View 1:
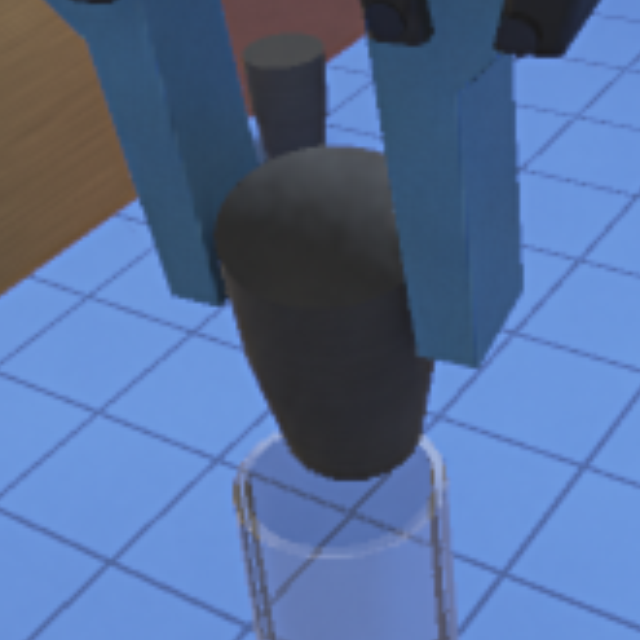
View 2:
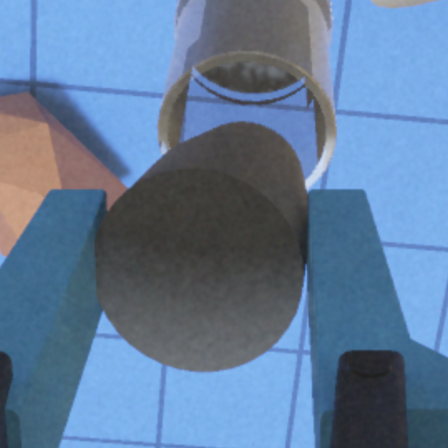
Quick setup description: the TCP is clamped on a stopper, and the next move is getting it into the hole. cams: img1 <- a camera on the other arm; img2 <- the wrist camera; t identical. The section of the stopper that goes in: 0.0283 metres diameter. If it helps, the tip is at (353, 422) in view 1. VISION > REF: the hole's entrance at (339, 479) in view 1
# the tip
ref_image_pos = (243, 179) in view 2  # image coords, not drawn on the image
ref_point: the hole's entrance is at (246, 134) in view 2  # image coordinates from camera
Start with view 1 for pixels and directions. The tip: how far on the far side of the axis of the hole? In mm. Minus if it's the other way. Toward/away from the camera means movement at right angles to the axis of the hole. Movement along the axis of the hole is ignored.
4.3
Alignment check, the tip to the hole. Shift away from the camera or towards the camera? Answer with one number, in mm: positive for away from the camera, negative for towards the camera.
-4.3
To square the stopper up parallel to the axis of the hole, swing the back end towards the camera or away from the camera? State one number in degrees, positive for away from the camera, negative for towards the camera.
14
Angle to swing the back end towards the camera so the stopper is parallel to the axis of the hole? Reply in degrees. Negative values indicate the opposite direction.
-14
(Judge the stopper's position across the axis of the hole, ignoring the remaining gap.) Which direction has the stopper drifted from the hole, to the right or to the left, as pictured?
It has drifted to the right.
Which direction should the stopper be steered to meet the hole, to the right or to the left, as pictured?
It should be steered to the left.
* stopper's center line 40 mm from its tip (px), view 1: (329, 242)
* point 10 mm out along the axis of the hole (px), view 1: (332, 428)
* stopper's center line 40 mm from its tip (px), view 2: (201, 262)
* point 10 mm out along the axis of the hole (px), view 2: (245, 161)
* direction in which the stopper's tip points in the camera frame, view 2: [0.12, -0.19, 0.97]
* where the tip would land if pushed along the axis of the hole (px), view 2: (244, 160)
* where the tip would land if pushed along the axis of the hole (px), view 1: (357, 459)
